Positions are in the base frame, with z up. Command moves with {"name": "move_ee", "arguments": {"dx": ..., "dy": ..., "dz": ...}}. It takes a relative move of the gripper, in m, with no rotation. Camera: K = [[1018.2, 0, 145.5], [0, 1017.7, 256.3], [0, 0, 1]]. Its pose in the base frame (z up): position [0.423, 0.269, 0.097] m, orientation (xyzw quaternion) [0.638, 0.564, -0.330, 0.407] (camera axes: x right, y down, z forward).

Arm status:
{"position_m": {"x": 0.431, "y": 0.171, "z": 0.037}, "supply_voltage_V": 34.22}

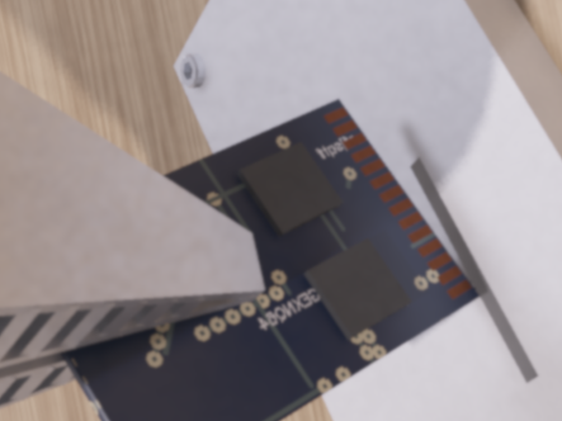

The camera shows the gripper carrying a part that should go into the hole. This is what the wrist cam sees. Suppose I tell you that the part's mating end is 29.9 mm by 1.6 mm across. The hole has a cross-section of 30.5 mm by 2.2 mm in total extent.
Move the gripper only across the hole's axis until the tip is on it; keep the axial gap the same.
{"name": "move_ee", "arguments": {"dx": 0.009, "dy": 0.006, "dz": 0.000}}

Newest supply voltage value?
34.22 V

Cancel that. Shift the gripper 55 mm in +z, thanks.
{"name": "move_ee", "arguments": {"dx": 0.000, "dy": 0.000, "dz": 0.055}}
